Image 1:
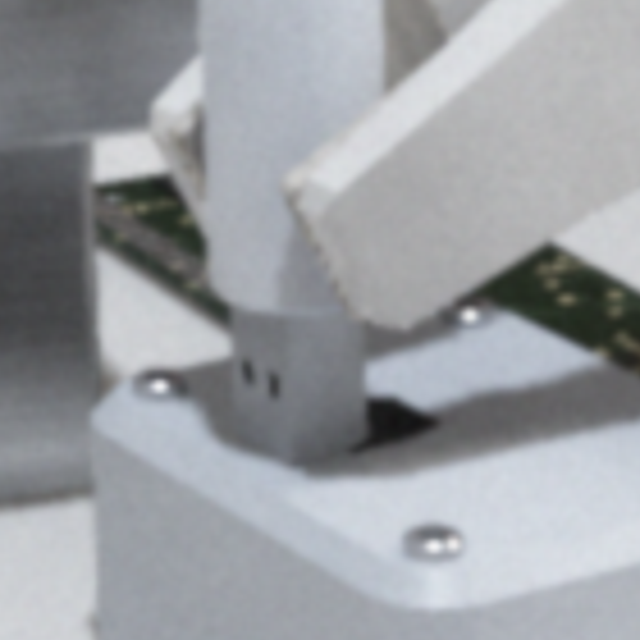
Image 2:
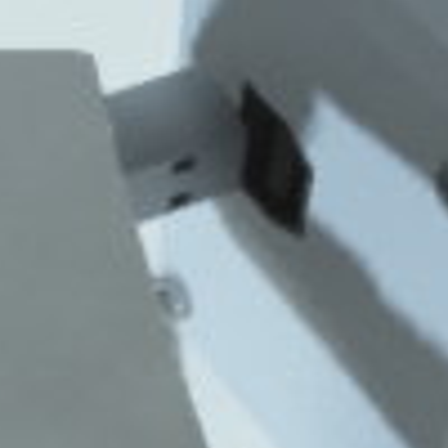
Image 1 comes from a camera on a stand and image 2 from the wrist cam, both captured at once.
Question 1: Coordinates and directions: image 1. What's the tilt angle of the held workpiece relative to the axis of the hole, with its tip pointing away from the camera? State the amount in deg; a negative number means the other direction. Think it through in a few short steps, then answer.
If it were straight, the held workpiece would be seen about 69° from end-on
It's seen about 69° from end-on
Its tail end leans 69 - 69 = 0°
Answer: 0
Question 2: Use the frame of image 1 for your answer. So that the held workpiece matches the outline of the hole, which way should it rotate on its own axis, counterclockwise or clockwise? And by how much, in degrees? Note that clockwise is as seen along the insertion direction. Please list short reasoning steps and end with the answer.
Across its tip, its midline runs from x=263, y=452 to x=346, y=431
Matched to the hole, that would run from x=263, y=452 to x=346, y=431
So it's rolled about 0°
Answer: 0°
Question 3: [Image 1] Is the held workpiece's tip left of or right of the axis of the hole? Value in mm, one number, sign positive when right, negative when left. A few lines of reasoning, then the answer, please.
Tip at x=305, y=441, hole at x=366, y=421
Gap along the axis ≈ 0.2 mm
Pushed straight in, it lands at x=305, y=444
Its miss has a component of 62.0 px left
Scale that way ≈ 13.45 px/mm
Offset = 62.0 / 13.45 = 4.6 mm
Answer: -4.6
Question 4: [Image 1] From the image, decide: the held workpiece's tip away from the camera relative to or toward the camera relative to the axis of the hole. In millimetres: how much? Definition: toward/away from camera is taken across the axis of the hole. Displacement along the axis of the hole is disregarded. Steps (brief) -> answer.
Image 1: tip at x=305, y=441, hole at x=366, y=421
Image 2: tip at x=220, y=131, hole at x=272, y=167
Let g be the gap along the axis, d the offset away from image 1's camera, and s the offset to the right in image 1
s ≈ -4.6 mm
In image 1 it looks -1.5 mm out along the axis: 0.93 g + 0.36 d = -1.5
In image 2 it looks 2.7 mm out along the axis: 0.88 g - 0.47 d - 0.06 s = 2.7
Solving: g = 0.2 mm, d = -4.7 mm
Answer: Toward, 4.7 mm
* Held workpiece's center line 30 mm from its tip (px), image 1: x=291, y=51
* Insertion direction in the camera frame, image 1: [0.04, 0.98, 0.21]
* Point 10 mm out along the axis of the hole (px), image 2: x=155, y=210
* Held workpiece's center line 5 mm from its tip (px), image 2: x=164, y=150
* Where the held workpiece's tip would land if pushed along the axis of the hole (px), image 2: x=223, y=130
